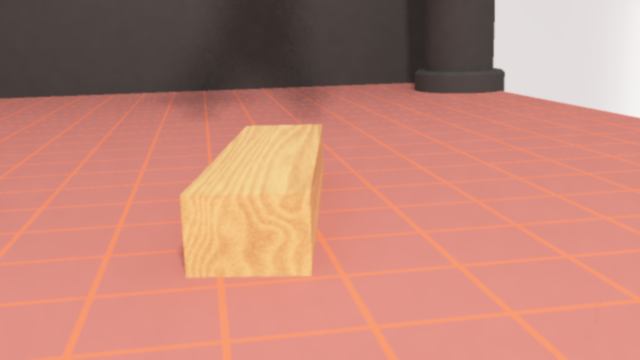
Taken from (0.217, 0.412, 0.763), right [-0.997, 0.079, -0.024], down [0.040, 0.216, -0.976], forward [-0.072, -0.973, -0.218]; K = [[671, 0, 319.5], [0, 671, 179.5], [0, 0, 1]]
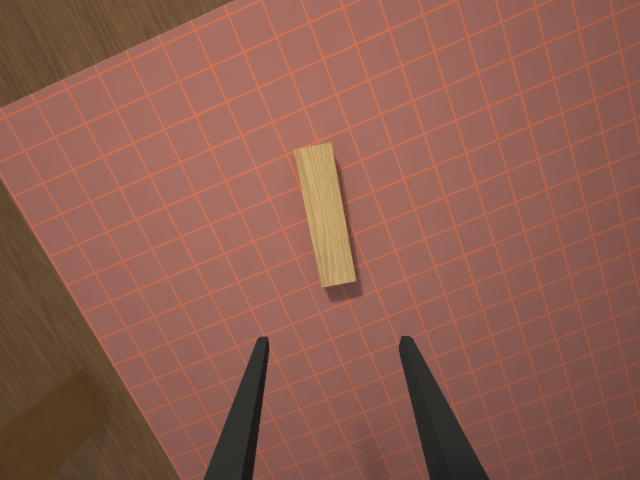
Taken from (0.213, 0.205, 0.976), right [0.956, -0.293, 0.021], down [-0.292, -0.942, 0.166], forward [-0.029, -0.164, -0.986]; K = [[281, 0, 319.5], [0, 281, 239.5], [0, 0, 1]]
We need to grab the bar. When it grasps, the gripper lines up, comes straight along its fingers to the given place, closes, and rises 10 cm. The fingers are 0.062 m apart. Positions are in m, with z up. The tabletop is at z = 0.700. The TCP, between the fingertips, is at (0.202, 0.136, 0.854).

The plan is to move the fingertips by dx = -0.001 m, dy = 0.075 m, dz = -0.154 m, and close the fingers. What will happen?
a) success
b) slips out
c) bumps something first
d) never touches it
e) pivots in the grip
c
